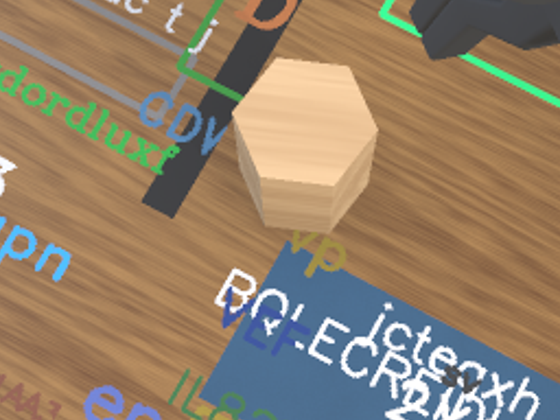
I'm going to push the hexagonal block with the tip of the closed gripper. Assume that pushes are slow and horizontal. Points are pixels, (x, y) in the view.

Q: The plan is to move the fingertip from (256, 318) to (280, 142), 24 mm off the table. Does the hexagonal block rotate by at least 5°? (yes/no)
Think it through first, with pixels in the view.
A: In the view, it goes mostly up.
The center of mass is at (304, 150).
The push's line passes left of the center of mass.
Pushing up, left of the center of mass, turns it clockwise.
Answer: yes
